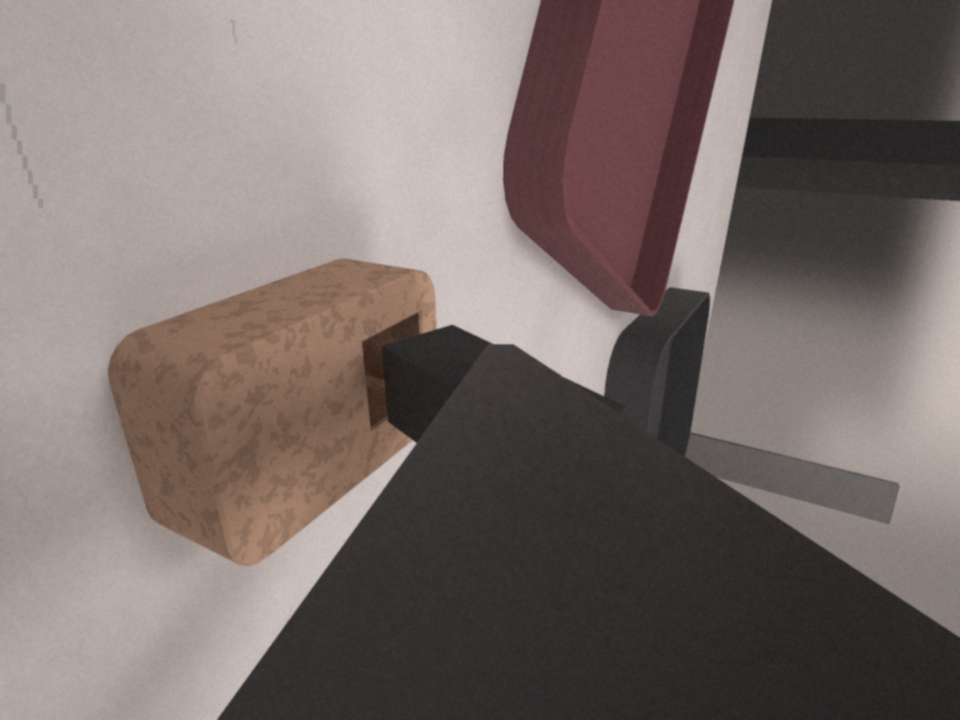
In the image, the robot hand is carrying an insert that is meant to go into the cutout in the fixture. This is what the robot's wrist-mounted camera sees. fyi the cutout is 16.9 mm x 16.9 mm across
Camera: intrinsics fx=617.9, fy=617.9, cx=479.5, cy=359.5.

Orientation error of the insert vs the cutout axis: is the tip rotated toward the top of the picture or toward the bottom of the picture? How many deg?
Up, 11 degrees
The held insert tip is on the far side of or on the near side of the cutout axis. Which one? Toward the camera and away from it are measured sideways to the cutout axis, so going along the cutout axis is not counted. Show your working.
Tip at (419, 371), cutout at (396, 368)
Gap along the axis ≈ 5.5 mm
Pushed straight in, it lands at (395, 365)
Its miss has a component of 2.6 px to the near side
Scale that way ≈ 3.09 px/mm
Offset = 2.6 / 3.09 = 0.8 mm
Answer: Near side
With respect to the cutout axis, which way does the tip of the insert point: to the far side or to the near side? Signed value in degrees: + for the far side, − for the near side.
18
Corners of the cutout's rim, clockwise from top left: (363, 342), (420, 312), (425, 390), (372, 428)
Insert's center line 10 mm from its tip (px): (452, 391)
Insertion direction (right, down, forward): [-0.87, -0.20, 0.46]
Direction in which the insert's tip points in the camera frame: [-0.63, -0.33, 0.70]
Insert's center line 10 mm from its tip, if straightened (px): (466, 383)
